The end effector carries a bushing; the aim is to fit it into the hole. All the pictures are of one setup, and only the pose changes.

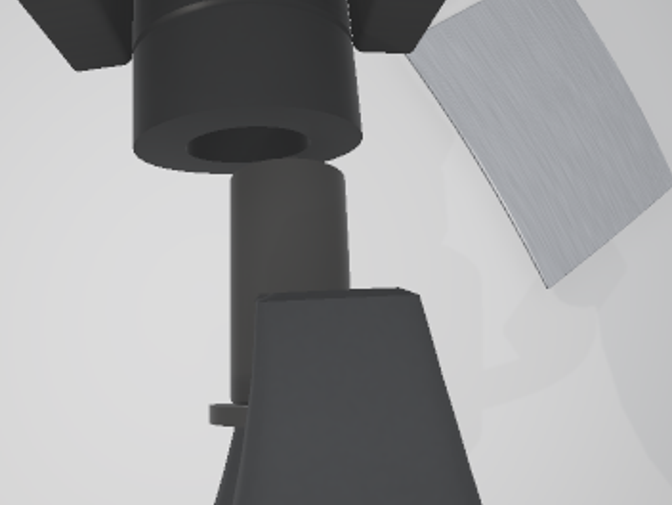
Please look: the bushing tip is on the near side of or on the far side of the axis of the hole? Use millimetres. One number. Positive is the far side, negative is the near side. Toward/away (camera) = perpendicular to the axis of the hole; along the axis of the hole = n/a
3

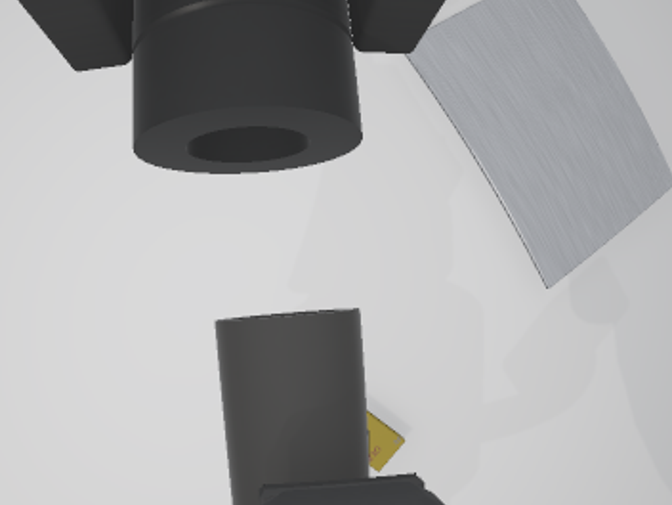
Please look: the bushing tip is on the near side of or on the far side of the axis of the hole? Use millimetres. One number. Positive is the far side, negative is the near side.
-10

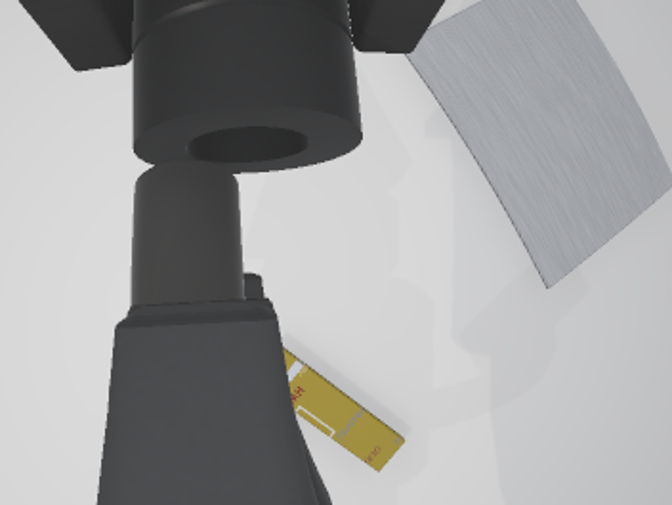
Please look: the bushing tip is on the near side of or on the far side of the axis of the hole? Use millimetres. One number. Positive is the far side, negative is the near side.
9

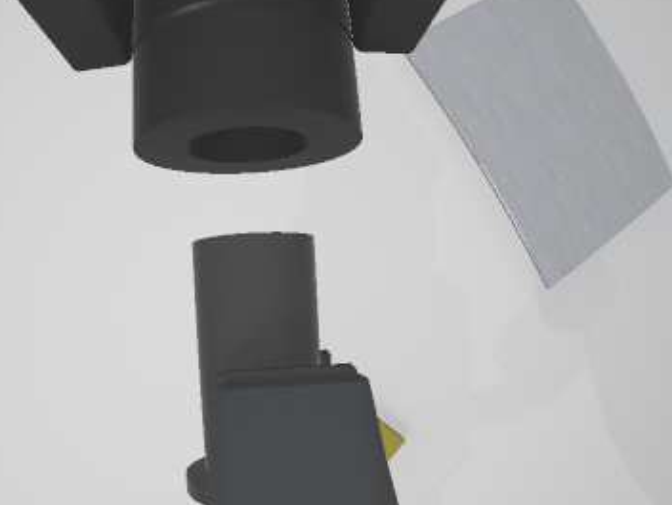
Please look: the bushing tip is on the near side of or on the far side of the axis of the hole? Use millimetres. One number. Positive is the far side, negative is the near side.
0

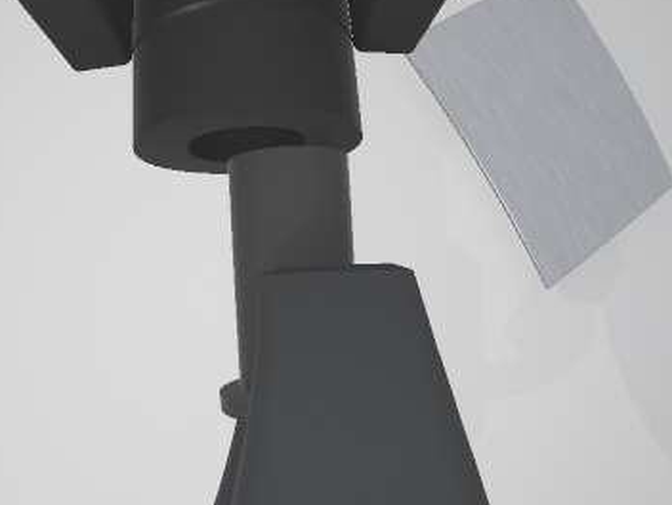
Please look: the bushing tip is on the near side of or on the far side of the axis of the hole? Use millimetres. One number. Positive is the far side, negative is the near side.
0

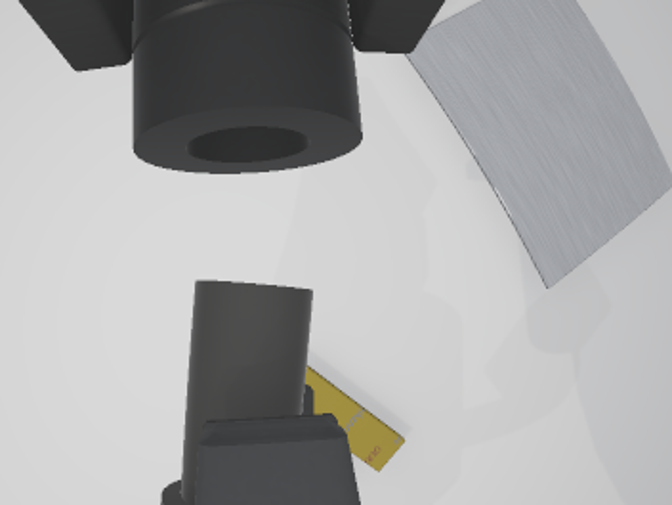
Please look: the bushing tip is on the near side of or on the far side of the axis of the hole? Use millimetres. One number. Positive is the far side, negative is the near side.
2

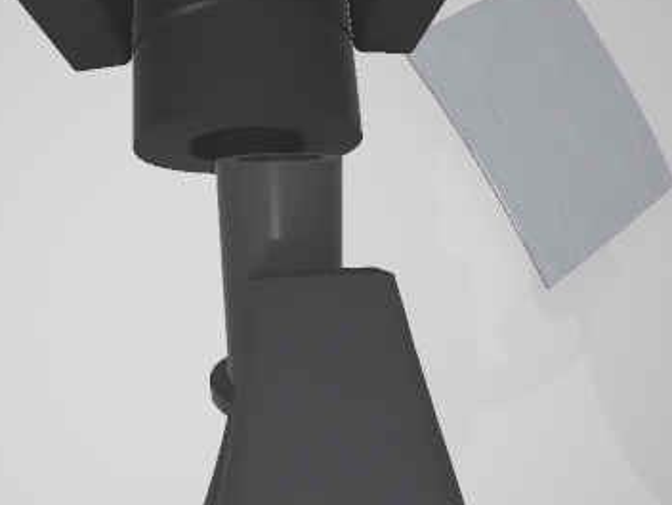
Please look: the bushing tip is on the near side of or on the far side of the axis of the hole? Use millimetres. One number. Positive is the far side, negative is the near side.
-3
